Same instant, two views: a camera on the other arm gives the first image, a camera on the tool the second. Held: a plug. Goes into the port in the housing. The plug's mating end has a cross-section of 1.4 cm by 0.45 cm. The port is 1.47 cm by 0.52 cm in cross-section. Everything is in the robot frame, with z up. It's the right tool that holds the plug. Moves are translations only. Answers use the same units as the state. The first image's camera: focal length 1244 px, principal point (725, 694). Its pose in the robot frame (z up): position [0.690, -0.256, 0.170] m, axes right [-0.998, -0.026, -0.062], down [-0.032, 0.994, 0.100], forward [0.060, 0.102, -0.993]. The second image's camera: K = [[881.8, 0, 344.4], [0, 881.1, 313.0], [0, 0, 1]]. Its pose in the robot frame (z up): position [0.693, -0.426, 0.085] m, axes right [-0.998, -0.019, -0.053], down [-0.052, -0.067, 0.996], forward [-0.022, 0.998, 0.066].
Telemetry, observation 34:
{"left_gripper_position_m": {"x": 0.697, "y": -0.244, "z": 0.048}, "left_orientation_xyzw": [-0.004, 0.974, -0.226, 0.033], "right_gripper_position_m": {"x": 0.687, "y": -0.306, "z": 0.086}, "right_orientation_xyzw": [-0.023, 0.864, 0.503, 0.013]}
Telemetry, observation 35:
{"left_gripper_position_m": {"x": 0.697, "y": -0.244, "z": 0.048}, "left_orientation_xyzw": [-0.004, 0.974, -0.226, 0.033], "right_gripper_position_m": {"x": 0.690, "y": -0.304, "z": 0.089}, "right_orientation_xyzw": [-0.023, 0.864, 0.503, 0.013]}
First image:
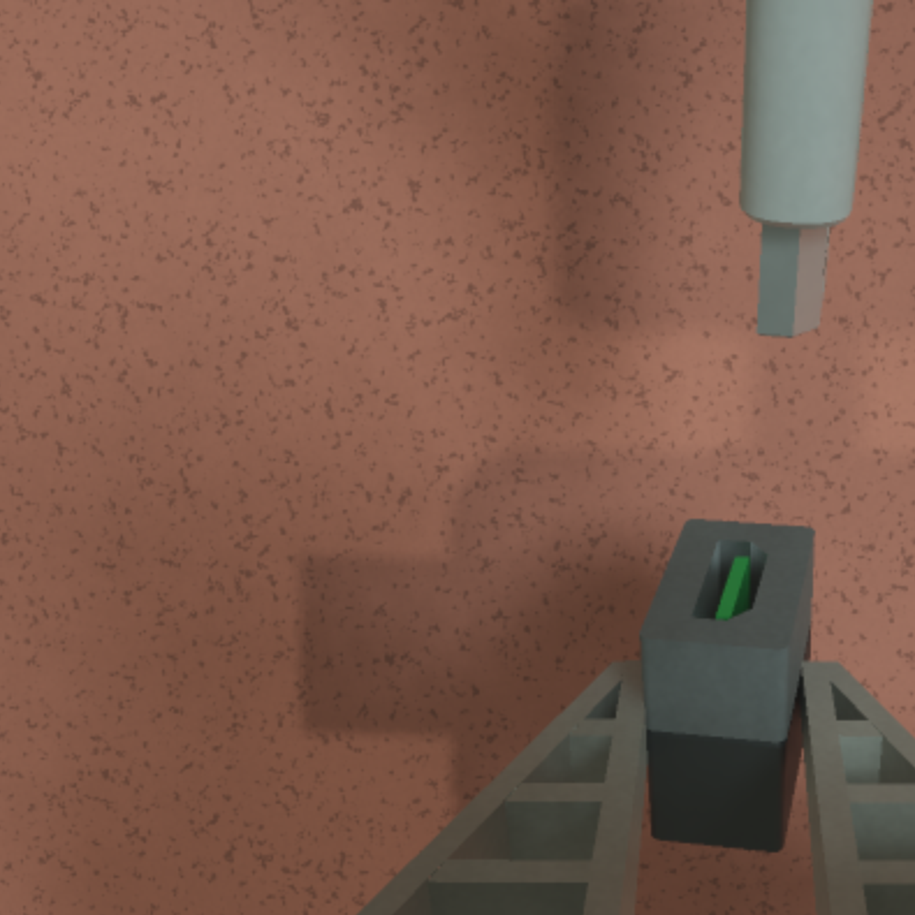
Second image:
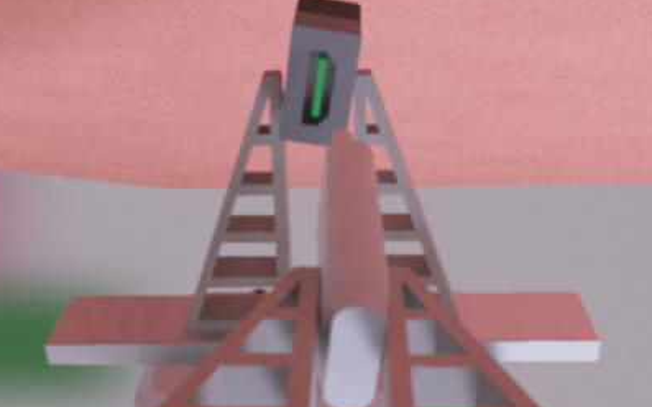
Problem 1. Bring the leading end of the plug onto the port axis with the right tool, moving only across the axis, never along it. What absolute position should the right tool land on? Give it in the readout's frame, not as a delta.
{"x": 0.695, "y": -0.306, "z": 0.086}
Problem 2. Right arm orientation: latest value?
[-0.023, 0.864, 0.503, 0.013]
